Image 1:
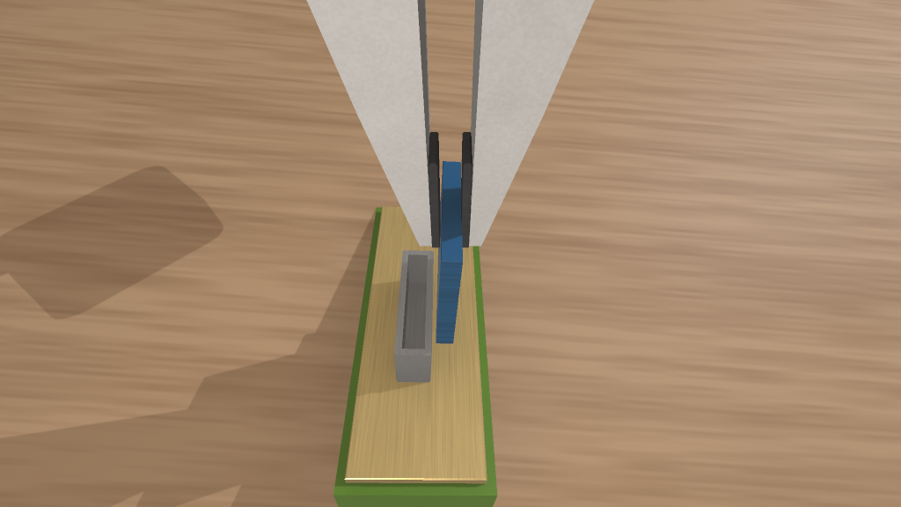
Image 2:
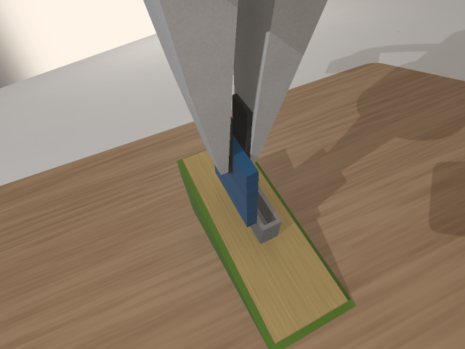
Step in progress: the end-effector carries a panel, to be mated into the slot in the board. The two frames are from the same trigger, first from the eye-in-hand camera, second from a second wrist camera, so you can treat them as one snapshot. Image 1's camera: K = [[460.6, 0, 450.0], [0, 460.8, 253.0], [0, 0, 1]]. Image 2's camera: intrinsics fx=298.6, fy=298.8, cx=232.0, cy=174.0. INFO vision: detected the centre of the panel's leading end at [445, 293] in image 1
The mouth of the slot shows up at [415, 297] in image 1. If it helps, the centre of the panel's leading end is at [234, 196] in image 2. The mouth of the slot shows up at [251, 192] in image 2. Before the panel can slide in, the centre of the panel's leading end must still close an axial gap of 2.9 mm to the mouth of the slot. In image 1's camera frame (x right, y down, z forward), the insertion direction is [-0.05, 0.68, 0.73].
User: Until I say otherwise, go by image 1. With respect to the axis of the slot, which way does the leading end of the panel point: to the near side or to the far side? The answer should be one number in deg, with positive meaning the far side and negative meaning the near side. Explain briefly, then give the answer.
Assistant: Leading end at [445, 293]
30 mm back along its center line: [450, 228]
If it were straight, that would be at [449, 223]
The difference has a component of 4.4 px to the near side
At about 2.57 px/mm, that's 4.4 / 2.57 = 1.7 mm
Its rear end leans asin(1.7 / 30) = 3° that way, so its leading end points to the far side
Answer: 3
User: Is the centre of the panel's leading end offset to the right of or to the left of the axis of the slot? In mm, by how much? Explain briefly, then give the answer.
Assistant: Leading end at [445, 293], slot at [415, 297]
Gap along the axis ≈ 2.9 mm
Pushed straight in, it lands at [444, 298]
Its miss has a component of 28.8 px right
Scale that way ≈ 3.12 px/mm
Offset = 28.8 / 3.12 = 9.2 mm
Answer: 9.2 mm right
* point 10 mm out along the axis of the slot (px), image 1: [415, 277]
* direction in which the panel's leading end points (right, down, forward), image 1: [-0.05, 0.64, 0.77]
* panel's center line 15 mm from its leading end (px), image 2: [233, 177]
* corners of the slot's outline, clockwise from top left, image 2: [229, 168], [240, 163], [276, 219], [264, 225]
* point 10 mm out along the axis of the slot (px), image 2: [252, 181]
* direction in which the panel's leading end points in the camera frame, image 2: [0.05, 0.61, 0.79]
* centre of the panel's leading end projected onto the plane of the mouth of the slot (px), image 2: [234, 199]
